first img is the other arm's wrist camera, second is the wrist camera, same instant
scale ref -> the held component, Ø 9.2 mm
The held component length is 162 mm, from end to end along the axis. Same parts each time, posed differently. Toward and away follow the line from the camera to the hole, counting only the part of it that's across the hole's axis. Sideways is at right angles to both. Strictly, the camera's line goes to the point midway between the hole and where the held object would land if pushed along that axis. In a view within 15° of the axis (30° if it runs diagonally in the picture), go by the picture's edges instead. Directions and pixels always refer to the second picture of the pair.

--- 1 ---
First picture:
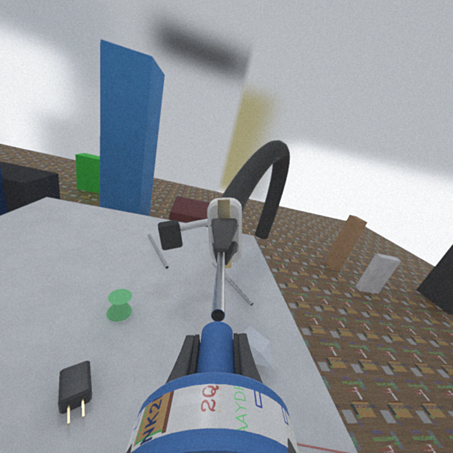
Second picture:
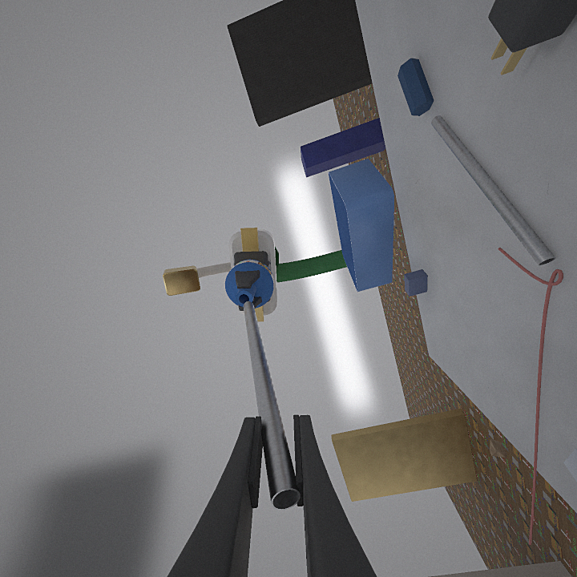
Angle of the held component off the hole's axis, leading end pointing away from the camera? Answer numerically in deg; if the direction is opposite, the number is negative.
4.8
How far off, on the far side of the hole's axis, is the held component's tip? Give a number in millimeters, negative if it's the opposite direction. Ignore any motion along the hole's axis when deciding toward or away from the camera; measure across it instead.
-3.2
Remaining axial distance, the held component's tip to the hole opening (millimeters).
19.5 mm

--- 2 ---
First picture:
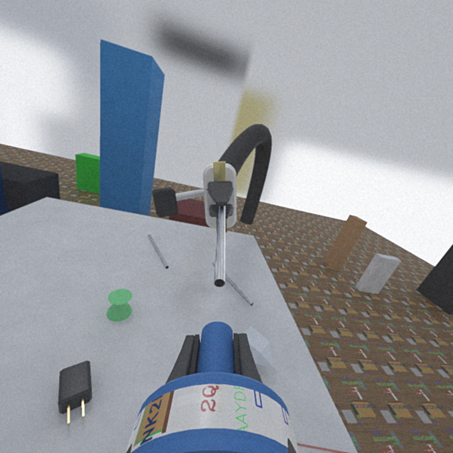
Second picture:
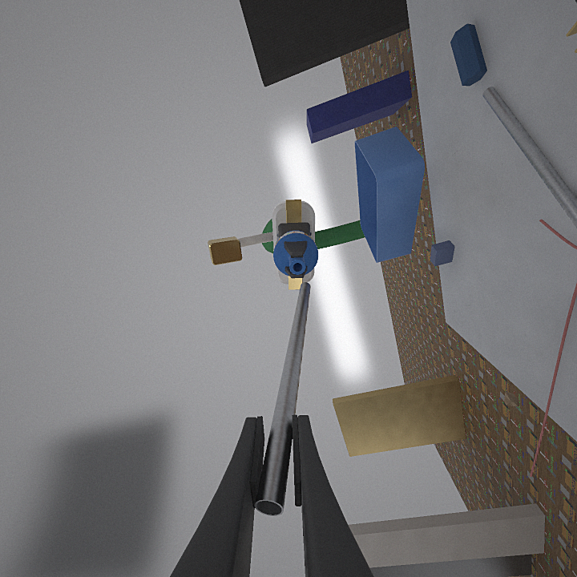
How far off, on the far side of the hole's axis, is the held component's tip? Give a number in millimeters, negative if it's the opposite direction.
0.8
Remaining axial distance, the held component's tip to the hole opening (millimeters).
50.2 mm

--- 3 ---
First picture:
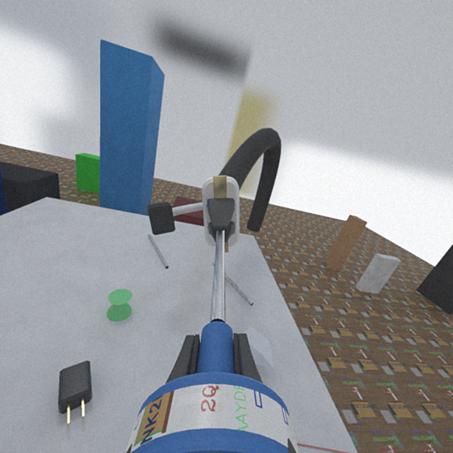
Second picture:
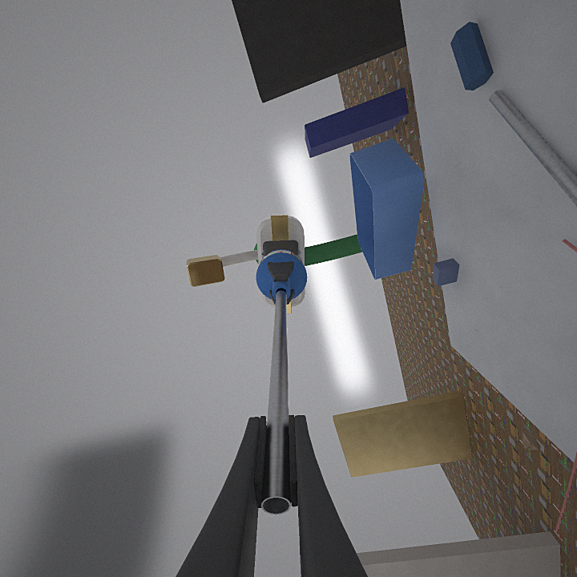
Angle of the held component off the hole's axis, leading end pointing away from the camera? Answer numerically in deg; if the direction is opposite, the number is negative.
0.0
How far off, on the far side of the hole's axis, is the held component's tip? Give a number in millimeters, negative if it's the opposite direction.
0.0
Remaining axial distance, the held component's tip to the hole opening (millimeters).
5.5 mm

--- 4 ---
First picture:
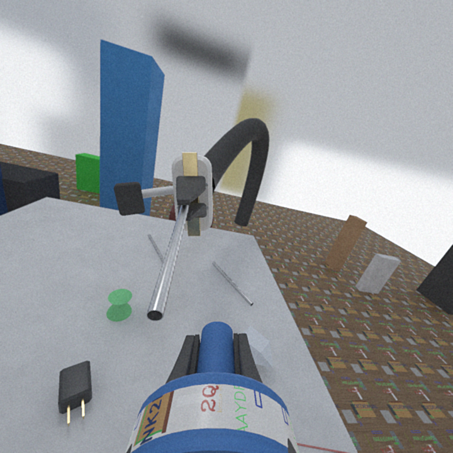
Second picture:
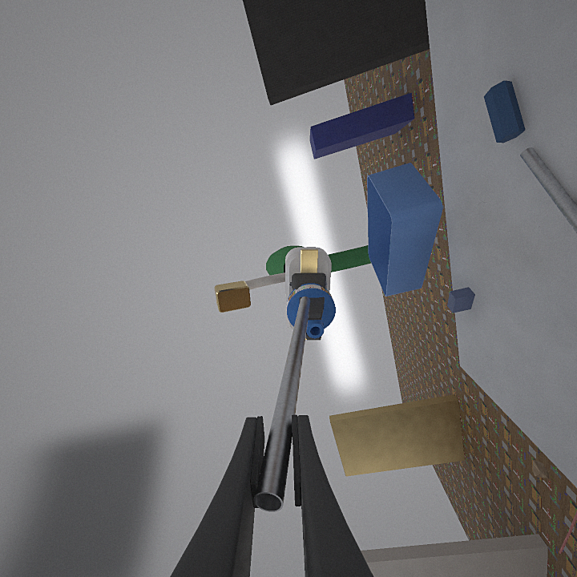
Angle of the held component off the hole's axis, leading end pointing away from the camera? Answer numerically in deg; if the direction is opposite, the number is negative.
4.7
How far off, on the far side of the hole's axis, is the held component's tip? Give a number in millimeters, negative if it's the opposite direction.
-34.6
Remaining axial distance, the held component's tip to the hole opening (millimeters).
2.8 mm

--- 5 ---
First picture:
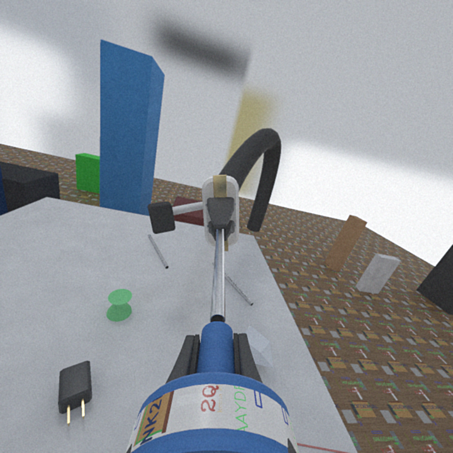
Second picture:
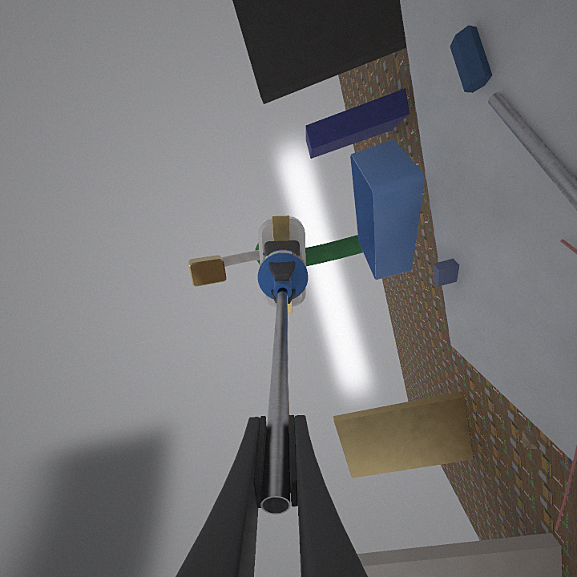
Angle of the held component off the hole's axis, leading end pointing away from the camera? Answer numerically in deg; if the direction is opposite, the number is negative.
0.2
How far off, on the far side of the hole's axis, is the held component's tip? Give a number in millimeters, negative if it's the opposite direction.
0.0
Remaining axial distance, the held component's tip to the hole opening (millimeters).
8.4 mm

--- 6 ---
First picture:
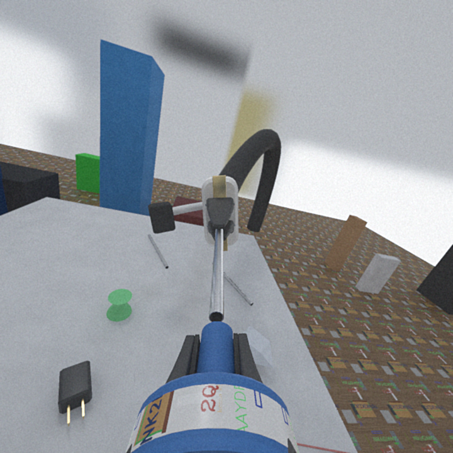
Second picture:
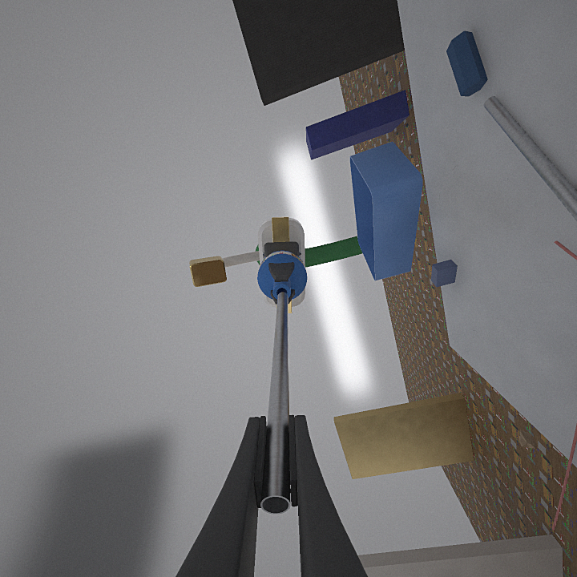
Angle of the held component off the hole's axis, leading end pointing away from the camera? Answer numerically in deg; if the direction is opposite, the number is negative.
0.3
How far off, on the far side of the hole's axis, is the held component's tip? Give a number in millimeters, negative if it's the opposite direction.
-1.0
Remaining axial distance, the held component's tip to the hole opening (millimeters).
11.8 mm
